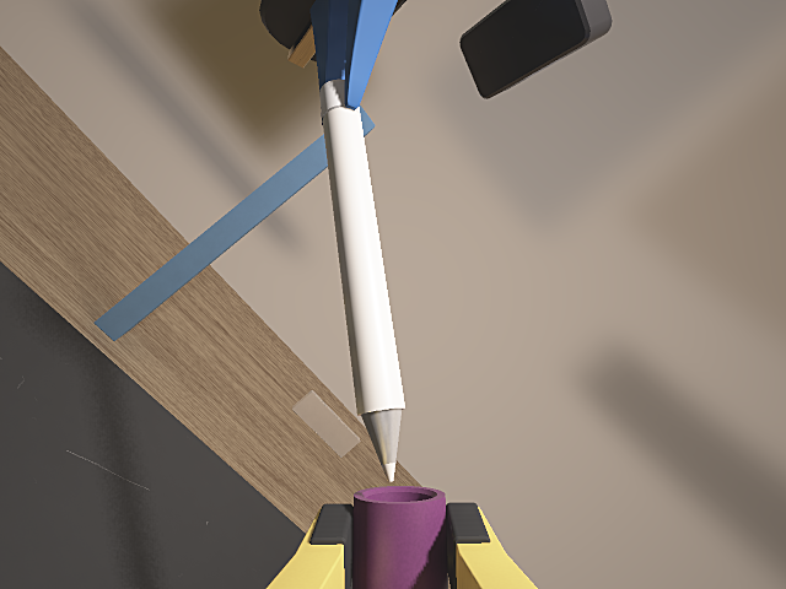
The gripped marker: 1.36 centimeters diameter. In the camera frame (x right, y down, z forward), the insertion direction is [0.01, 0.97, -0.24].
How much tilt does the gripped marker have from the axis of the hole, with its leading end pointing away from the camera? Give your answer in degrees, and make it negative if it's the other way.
-5
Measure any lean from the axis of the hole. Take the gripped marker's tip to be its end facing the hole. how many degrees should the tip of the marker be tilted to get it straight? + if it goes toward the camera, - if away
-5°
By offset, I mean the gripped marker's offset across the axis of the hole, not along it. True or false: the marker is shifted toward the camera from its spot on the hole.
True
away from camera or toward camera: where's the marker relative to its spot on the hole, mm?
toward camera, 8.2 mm
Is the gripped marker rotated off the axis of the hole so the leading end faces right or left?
Right
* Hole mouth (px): [399, 493]
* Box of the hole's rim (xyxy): [365, 487, 433, 500]
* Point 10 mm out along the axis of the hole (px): [399, 456]
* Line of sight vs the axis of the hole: 80 degrees
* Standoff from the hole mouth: 4.6 mm
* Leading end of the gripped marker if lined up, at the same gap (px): [399, 476]
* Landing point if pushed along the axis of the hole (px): [390, 500]
